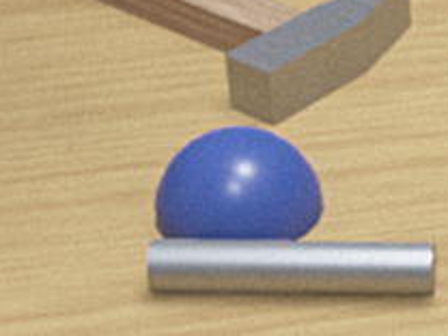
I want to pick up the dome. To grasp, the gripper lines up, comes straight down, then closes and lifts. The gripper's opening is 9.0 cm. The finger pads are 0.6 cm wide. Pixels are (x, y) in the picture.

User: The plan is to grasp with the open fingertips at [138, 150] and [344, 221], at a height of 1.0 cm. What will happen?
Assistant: It's held firmly, and lifts cleanly.
